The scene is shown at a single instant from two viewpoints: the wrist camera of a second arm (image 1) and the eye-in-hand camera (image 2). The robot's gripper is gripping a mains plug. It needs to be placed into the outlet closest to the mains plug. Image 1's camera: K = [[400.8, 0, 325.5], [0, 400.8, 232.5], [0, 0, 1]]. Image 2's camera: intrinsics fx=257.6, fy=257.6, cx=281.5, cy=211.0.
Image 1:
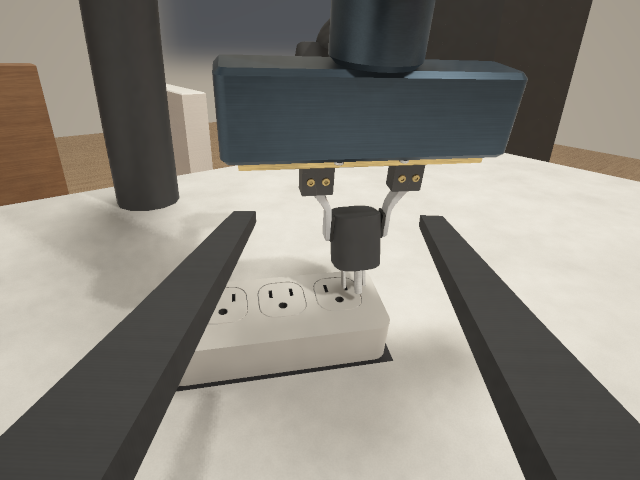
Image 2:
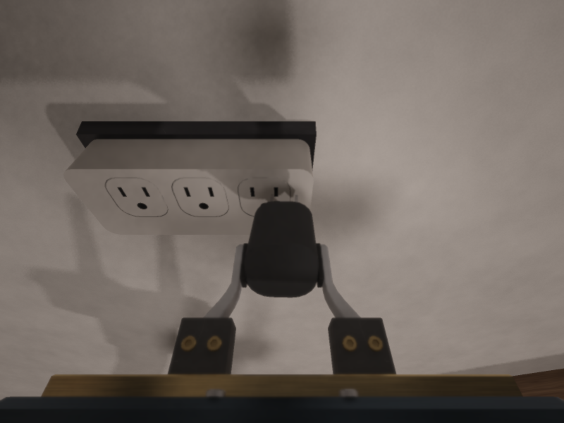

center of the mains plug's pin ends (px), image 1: (355, 288)
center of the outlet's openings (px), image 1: (337, 293)
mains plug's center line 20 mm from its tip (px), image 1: (355, 258)
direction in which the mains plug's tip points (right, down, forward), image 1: [0.03, 0.96, 0.29]
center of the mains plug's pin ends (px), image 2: (284, 207)
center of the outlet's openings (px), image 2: (264, 198)
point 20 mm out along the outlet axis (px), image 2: (262, 227)
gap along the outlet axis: 4.3 mm
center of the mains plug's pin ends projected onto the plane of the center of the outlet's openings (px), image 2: (284, 202)
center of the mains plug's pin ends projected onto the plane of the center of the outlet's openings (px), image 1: (354, 294)
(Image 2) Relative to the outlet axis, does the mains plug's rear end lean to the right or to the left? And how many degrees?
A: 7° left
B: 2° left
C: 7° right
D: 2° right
B
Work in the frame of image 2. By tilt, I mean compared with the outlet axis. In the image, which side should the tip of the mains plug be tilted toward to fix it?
Left
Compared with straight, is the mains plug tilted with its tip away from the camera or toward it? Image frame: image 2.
It's tilted with its tip away from the camera.
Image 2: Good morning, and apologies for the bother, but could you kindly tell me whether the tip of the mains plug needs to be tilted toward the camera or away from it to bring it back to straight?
Toward
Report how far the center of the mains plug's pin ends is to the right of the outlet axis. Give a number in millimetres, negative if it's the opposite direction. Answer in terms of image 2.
10.8
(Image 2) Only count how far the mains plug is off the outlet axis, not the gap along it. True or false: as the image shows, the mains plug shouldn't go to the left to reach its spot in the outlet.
False
